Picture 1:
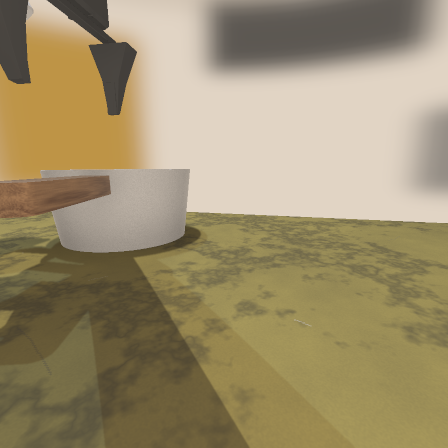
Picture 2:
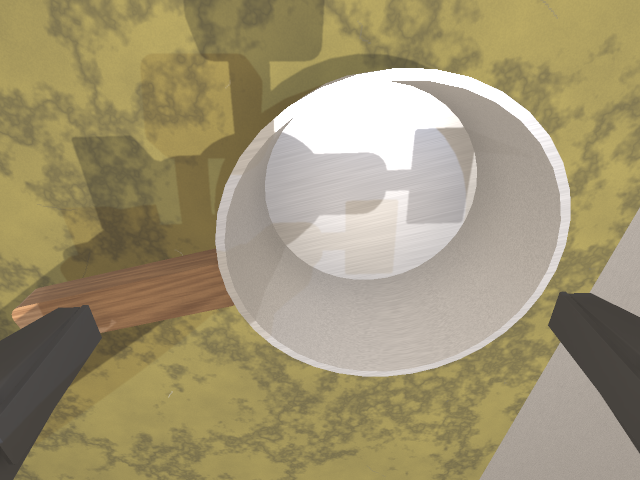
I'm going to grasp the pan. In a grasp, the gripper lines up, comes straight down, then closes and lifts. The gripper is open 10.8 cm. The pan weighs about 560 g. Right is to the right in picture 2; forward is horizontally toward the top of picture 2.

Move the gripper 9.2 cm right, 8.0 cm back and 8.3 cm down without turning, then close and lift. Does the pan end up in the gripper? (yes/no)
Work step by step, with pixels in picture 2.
Open fingertips: [391, 328] and [595, 323]
Their height above the table: 4.1 cm
Way in: a finger hits the pan at [396, 373].
Answer: no
